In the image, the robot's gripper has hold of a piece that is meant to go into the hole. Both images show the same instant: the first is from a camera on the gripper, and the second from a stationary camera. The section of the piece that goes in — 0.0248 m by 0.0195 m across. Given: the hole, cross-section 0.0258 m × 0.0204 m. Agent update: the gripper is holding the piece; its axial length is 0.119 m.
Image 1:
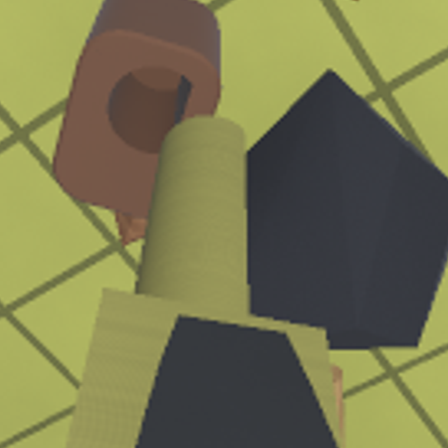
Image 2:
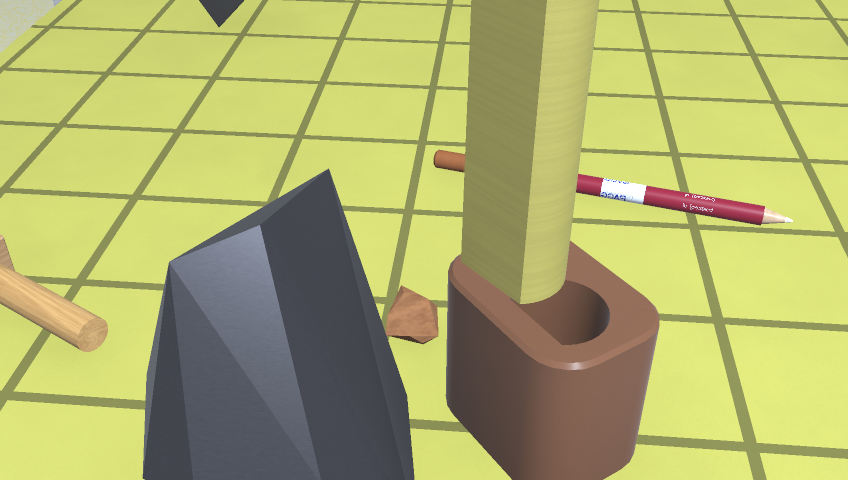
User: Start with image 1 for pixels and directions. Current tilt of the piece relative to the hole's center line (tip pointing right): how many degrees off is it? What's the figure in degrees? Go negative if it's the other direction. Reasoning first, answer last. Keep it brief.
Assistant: Tip at (208, 160)
50 mm back along its center line: (200, 273)
If it were straight, that would be at (206, 272)
The difference has a component of 5.5 px left
At about 5.02 px/mm, that's 5.5 / 5.02 = 1.1 mm
Its tail end leans asin(1.1 / 50) = 1° that way, so its tip points right
Answer: 1

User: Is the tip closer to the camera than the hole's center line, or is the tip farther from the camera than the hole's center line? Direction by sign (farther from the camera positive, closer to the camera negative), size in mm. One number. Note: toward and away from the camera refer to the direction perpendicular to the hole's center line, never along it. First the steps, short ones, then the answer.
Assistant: Image 1: tip at (208, 160), hole at (155, 111)
Image 2: tip at (512, 270), hole at (558, 310)
Let g be the gap along the axis, d the offset away from image 1's camera, and s the offset to the right in image 1
s ≈ 14.9 mm
In image 1 it looks 10.0 mm out along the axis: 0.4 g + 0.91 d - 0.08 s = 10.0
In image 2 it looks 7.8 mm out along the axis: 0.77 g + 0.36 d - 0.53 s = 7.8
Solving: g = 18.4 mm, d = 4.2 mm
Answer: 4.2

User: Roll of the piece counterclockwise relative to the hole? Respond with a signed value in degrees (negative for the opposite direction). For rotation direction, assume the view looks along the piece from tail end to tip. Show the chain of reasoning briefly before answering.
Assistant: Across its tip, its midline runs from (170, 152) to (245, 167)
Matched to the hole, that would run from (171, 149) to (244, 170)
So it's rolled about 6° counterclockwise
Answer: 6

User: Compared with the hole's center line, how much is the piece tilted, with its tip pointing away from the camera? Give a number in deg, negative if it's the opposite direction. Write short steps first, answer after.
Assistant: If it were straight, the piece would be seen about 27° from end-on
It's seen about 27° from end-on
Its tail end leans 27 - 27 = 0°
Answer: 0

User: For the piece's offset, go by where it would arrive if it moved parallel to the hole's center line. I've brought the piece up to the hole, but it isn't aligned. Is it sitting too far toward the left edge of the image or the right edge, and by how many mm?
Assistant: The right edge, 14.9 mm

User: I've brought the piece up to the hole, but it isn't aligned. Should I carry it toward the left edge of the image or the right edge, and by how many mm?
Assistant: The left edge, 14.9 mm

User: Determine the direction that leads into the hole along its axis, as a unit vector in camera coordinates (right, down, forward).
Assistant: [0.03, -0.49, 0.87]

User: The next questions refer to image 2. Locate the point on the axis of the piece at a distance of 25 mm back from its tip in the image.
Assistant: (519, 178)

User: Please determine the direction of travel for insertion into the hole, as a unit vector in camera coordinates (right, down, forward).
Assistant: [0.00, 0.81, 0.58]

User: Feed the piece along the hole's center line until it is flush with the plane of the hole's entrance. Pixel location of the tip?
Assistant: (507, 330)

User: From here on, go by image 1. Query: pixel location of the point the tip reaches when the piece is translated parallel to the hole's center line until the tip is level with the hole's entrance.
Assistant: (208, 129)

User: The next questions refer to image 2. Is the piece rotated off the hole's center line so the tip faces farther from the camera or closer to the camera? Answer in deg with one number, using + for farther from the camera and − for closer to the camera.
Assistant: -1
